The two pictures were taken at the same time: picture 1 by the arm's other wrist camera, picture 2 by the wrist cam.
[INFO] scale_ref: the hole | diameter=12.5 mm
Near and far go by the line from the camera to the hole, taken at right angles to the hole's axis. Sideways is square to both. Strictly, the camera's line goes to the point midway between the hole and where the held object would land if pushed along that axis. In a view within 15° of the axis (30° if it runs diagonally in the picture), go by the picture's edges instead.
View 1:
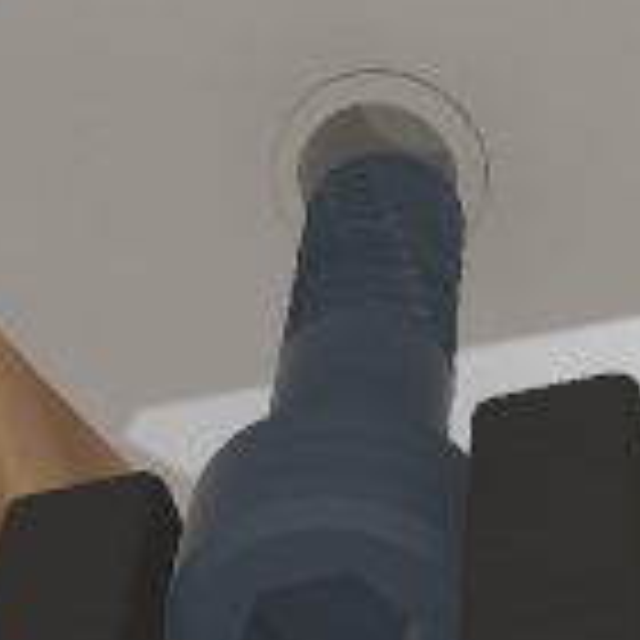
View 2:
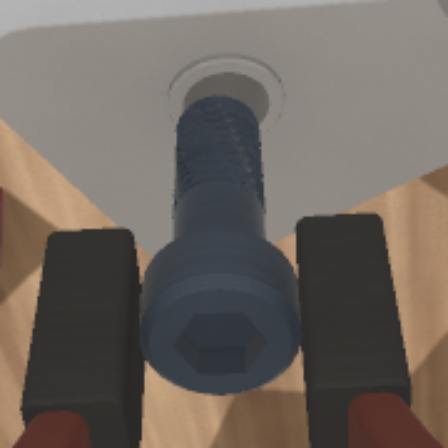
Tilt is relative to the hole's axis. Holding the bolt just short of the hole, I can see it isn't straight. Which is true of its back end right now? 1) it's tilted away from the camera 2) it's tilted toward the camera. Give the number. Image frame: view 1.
1
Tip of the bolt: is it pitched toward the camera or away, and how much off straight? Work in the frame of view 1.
Toward, 7.7°
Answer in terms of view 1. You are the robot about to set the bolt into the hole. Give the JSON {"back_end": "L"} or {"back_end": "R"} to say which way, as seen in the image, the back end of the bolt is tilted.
{"back_end": "R"}
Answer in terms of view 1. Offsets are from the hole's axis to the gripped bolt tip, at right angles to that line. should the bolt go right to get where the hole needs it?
no
